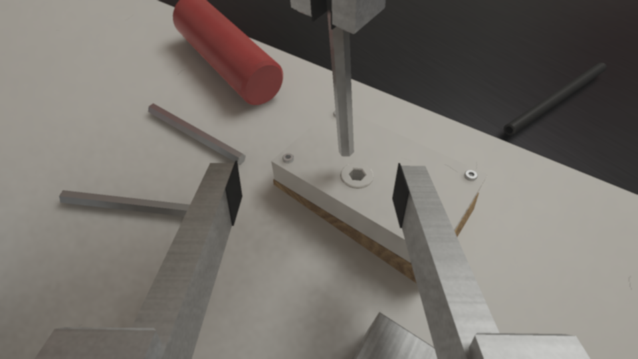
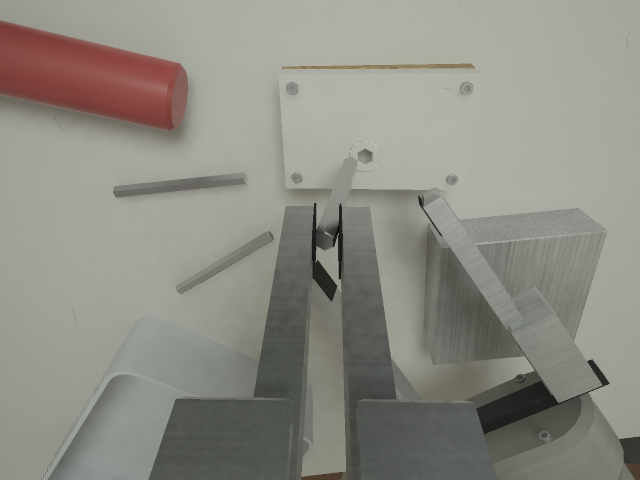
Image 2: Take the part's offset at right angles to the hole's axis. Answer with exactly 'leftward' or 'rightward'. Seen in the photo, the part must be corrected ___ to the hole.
rightward

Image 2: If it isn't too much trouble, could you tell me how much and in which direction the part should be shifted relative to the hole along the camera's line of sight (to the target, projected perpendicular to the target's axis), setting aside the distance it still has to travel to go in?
0.9 mm away from the camera

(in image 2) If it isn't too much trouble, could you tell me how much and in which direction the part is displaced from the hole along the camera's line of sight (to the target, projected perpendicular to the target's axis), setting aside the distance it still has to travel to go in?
0.9 mm toward the camera

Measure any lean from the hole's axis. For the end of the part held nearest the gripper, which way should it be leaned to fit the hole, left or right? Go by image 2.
right

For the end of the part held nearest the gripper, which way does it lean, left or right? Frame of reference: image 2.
left
